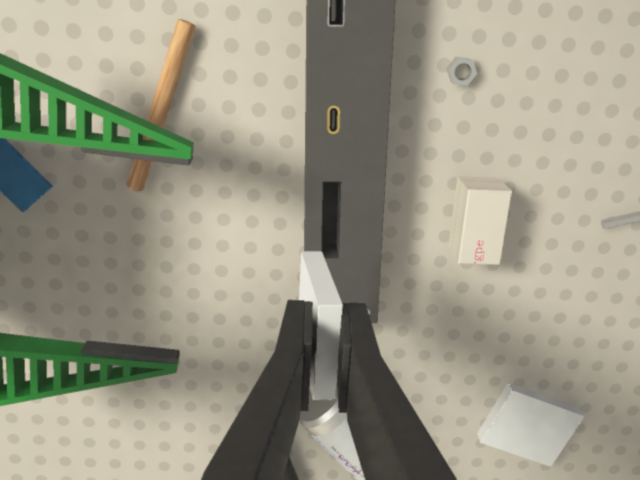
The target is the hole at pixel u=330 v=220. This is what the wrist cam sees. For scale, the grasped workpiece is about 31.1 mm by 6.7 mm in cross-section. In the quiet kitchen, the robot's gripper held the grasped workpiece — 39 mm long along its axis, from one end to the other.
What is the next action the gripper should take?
Swing the grasped workpiece's back end 6° left, pivoting on its leading end. Twist it 2° counterclockwise, as seen from its back end. Shift the grasped workpiece 10 mm right and 12 mm toward the camera. Then push it straight in.
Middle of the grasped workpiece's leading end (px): (309, 293)
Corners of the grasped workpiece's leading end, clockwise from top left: (301, 251), (321, 251), (316, 333), (297, 334)
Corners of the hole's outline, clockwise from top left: (322, 181), (341, 181), (339, 258), (321, 258)
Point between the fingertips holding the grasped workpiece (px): (324, 333)
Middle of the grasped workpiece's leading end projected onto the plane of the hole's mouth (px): (307, 251)
